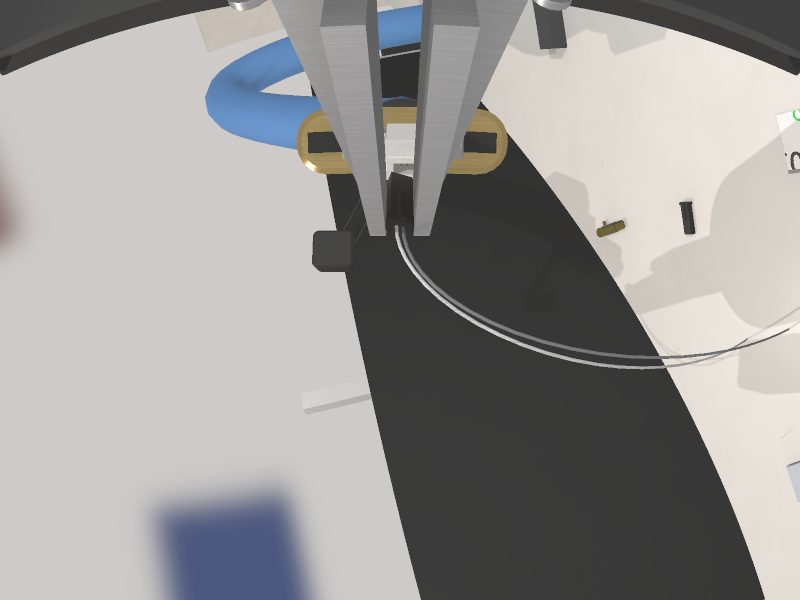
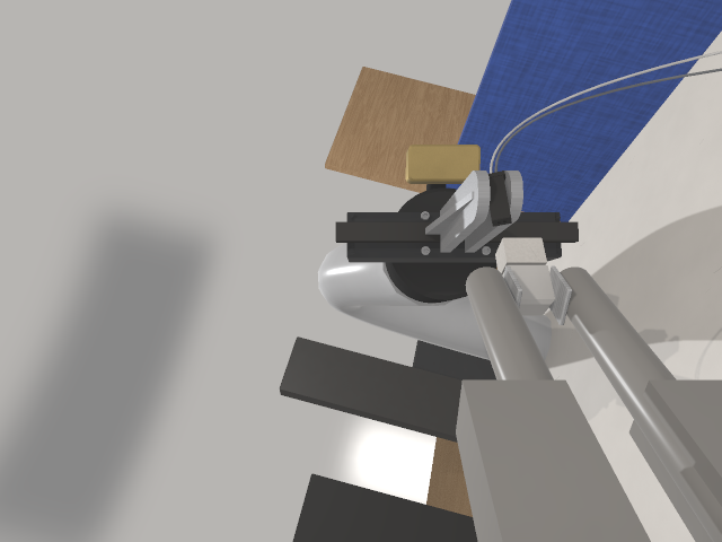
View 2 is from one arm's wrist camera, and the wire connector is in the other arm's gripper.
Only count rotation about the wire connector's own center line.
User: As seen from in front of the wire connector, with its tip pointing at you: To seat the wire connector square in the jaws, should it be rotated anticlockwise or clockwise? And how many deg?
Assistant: clockwise, 19 degrees
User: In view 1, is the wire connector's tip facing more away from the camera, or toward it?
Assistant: away
